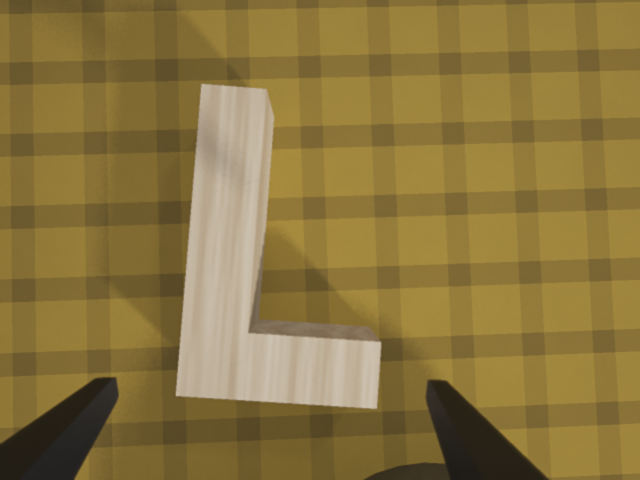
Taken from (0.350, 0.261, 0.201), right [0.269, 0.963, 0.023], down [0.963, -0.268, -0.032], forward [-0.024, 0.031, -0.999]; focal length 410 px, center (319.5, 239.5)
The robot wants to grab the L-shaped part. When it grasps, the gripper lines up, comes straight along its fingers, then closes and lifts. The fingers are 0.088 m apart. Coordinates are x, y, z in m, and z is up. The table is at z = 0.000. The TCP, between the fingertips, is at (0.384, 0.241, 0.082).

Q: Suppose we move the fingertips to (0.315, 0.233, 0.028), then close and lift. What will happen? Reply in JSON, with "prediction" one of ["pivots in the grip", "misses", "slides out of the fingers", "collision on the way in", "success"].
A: {"prediction": "success"}

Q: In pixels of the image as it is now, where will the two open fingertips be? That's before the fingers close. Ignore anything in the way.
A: (116, 188) and (326, 192)

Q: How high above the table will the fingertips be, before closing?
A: 0.028 m

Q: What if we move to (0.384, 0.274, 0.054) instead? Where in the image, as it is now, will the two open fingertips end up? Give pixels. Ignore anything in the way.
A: (246, 334) and (491, 336)

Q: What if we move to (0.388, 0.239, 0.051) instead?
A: (154, 369) and (398, 371)
